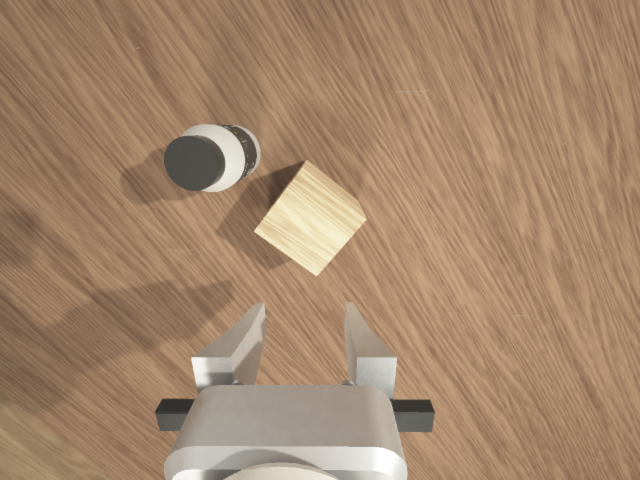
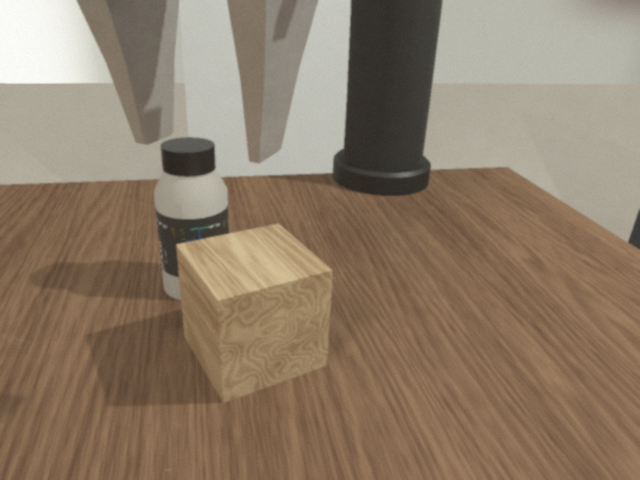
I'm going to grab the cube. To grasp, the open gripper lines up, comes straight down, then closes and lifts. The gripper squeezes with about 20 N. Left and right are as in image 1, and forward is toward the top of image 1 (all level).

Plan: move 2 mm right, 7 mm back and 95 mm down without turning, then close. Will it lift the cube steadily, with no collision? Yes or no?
No

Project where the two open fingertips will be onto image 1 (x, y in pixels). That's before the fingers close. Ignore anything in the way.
(289, 256) and (340, 256)

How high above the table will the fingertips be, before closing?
17 mm

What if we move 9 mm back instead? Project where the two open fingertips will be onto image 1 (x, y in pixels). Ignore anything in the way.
(266, 330) and (344, 330)

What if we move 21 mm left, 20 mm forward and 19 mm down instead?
(231, 264) and (305, 264)
